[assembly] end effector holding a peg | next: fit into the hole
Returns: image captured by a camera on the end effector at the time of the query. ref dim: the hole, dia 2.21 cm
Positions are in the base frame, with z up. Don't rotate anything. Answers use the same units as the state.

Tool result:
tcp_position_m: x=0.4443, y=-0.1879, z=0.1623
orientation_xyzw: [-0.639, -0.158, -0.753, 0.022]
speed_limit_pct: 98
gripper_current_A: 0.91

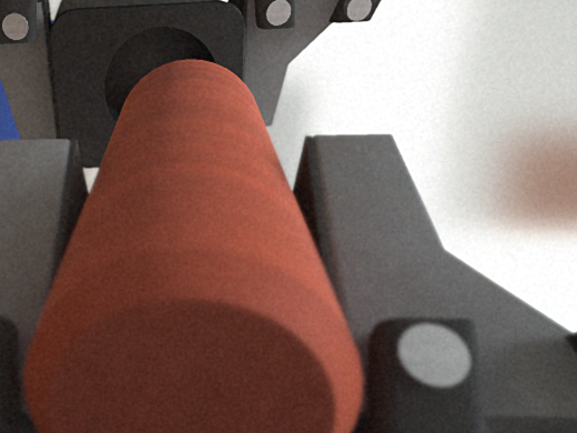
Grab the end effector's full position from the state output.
x=0.4443, y=-0.1879, z=0.1623

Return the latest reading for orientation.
[-0.639, -0.158, -0.753, 0.022]

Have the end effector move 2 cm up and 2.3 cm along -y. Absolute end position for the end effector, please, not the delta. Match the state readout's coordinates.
x=0.4443, y=-0.2109, z=0.1823
